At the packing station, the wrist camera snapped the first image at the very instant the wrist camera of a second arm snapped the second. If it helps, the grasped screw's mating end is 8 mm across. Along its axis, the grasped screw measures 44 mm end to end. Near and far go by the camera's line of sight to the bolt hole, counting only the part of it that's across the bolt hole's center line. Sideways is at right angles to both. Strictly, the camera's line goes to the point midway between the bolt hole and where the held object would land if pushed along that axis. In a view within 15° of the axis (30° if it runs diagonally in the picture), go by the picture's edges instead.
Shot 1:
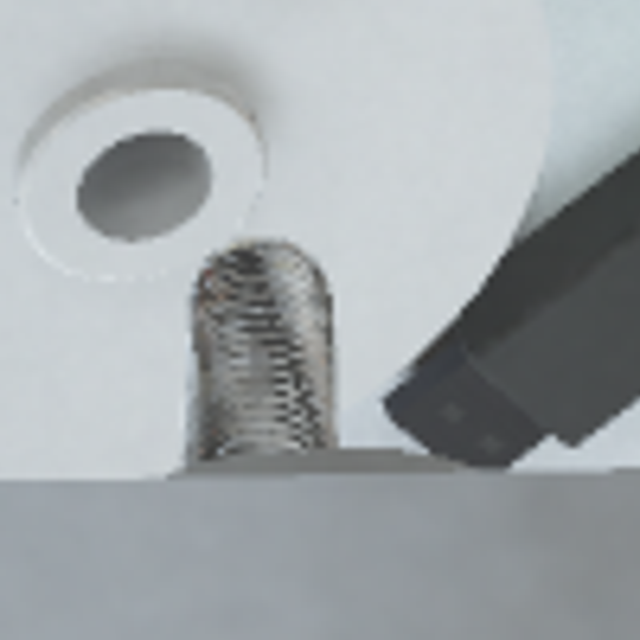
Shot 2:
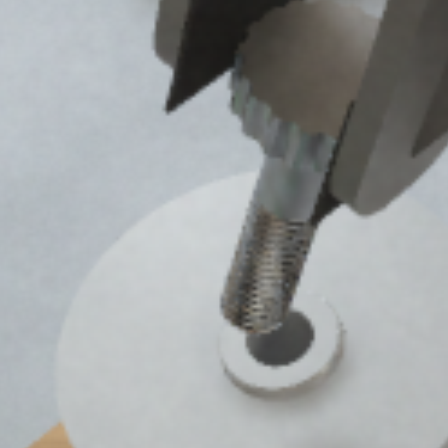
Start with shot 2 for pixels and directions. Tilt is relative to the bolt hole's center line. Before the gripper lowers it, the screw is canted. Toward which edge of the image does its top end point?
Right

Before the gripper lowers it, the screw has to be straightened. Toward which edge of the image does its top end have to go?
Left

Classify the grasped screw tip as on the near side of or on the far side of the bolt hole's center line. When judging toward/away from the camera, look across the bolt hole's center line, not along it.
near side

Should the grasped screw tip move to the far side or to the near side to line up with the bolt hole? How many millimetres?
far side, 3.4 mm
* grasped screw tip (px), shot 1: (260, 297)
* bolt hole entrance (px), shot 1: (145, 187)
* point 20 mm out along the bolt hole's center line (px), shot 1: (236, 421)
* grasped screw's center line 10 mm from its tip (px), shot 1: (260, 389)
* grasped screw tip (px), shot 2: (253, 308)
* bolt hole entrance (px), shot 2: (279, 337)
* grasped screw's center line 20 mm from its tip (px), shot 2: (287, 205)
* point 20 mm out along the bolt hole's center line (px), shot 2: (247, 248)
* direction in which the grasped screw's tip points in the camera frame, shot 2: [-0.34, 0.61, 0.72]
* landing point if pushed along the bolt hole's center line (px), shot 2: (274, 364)
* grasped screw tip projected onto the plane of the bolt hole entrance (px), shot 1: (199, 152)
